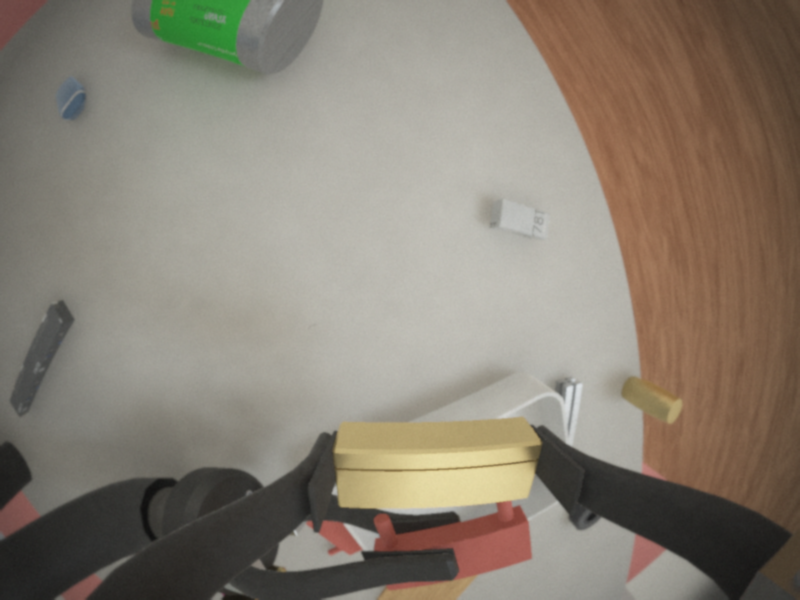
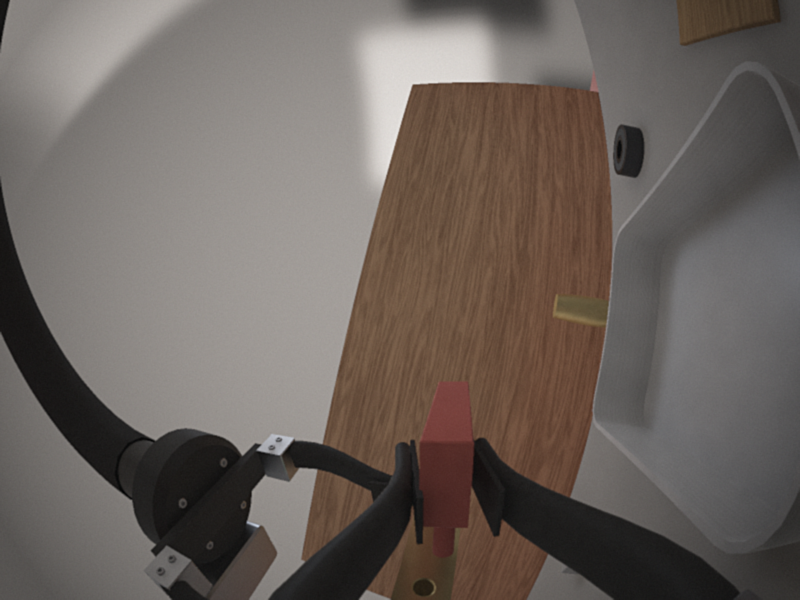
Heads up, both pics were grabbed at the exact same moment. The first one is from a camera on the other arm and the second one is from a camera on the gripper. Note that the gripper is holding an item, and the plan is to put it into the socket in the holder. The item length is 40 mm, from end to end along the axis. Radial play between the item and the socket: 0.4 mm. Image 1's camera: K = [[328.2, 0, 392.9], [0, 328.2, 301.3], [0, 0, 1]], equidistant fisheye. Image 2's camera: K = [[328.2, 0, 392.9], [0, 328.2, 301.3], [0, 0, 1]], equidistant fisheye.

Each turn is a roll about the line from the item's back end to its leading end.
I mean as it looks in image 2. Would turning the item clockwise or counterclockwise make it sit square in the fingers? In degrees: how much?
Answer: Counterclockwise, 11°

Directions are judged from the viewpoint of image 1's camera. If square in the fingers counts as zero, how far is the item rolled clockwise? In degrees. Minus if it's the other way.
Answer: -11
